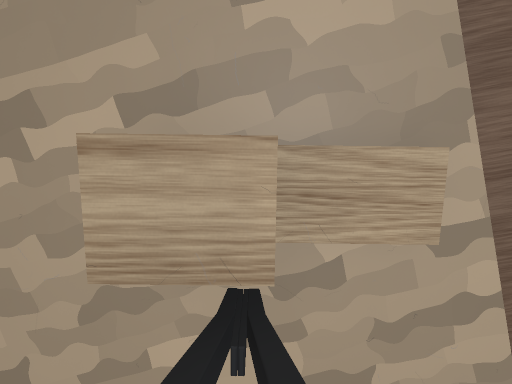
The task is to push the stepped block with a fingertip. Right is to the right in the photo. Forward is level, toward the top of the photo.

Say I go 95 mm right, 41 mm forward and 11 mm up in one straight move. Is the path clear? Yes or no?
Yes
